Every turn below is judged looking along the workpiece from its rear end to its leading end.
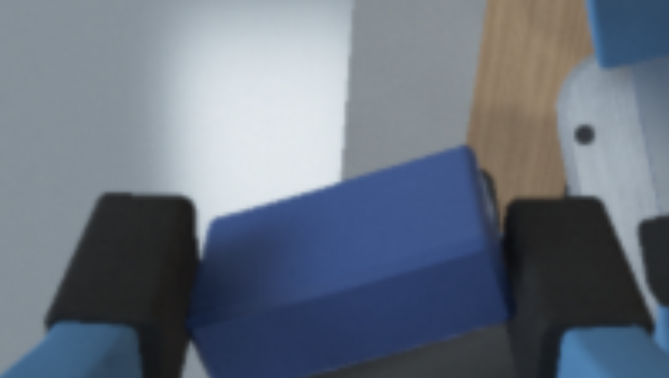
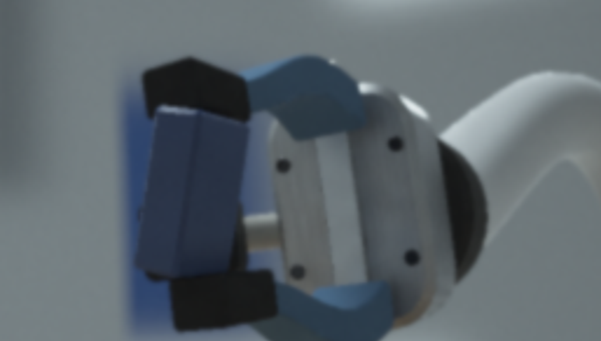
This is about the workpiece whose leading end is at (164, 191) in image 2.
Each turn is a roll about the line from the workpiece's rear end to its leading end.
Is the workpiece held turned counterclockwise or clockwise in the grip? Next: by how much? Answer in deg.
counterclockwise, 19 degrees
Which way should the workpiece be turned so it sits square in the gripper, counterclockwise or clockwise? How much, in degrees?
clockwise, 19 degrees
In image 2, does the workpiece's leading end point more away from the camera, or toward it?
toward
